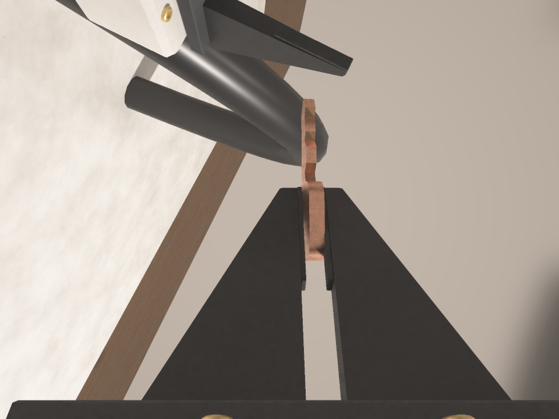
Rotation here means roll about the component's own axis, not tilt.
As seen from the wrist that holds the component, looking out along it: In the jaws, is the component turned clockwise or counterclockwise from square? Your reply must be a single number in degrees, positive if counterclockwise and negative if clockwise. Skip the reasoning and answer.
-6
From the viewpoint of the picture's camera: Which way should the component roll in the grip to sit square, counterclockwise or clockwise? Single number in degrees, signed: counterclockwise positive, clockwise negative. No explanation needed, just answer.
6
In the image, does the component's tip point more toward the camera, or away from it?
away
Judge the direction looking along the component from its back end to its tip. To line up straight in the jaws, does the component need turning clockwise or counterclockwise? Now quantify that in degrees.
counterclockwise, 6 deg
